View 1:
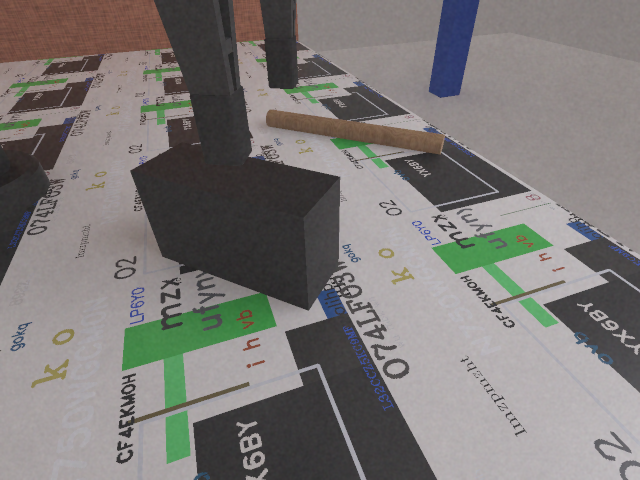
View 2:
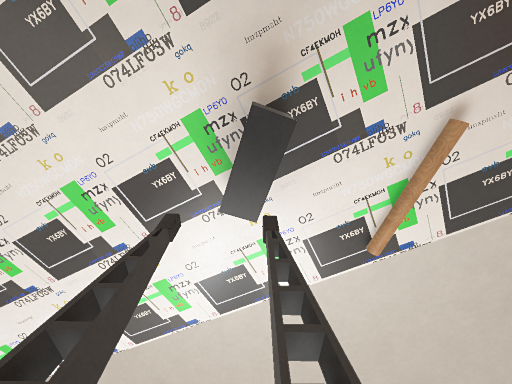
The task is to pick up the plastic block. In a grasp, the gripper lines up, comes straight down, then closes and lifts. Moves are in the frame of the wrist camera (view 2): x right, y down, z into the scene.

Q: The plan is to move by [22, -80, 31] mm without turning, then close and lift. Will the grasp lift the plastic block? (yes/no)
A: no
